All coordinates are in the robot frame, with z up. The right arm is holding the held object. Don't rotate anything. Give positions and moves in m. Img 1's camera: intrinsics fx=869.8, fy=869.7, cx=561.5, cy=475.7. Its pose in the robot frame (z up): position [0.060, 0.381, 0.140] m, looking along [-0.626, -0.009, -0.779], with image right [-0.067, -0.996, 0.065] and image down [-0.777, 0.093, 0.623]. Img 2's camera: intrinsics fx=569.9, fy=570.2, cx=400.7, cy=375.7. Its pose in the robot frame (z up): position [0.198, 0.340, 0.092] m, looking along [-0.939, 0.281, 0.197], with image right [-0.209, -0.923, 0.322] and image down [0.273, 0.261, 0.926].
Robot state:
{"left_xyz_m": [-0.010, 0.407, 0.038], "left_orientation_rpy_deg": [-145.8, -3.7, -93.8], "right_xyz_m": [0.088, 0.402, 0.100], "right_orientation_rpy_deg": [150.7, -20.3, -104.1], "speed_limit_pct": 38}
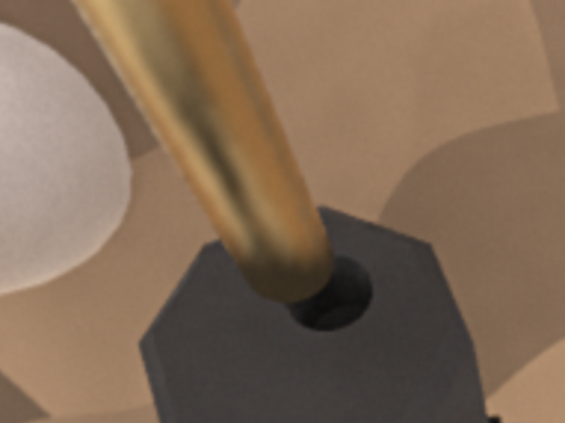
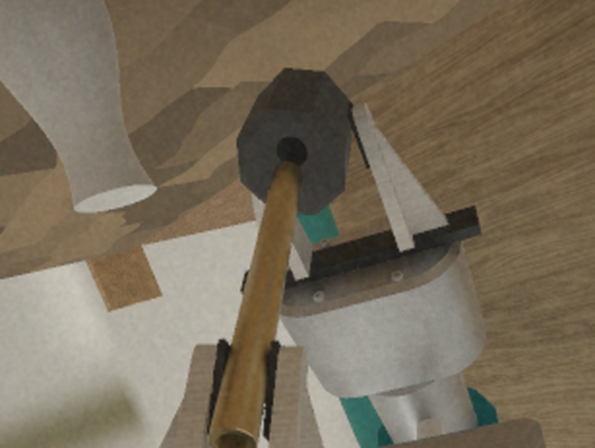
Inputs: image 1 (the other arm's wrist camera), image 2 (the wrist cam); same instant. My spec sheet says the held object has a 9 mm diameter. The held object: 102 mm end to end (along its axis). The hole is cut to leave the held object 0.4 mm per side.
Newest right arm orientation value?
[150.7, -20.3, -104.1]
